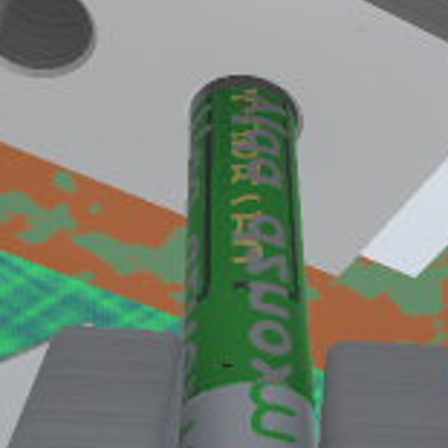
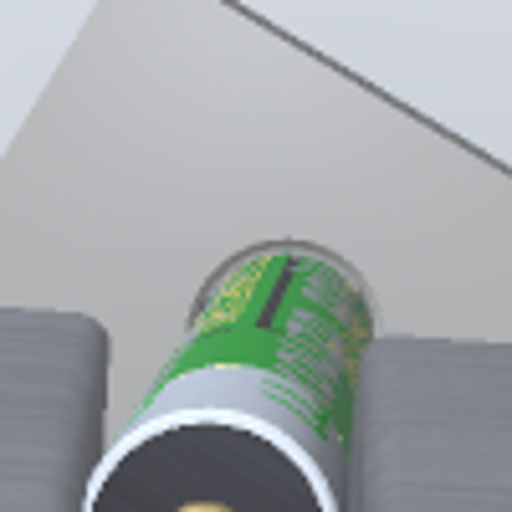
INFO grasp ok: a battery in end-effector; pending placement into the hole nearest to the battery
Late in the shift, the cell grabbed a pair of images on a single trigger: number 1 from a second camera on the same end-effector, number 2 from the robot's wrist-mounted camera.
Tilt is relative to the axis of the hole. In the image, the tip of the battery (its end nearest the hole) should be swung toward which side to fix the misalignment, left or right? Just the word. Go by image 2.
left
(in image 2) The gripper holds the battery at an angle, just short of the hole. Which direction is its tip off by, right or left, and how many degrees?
Right, 4.7 degrees
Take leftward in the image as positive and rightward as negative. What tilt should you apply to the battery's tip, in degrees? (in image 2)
4.7°
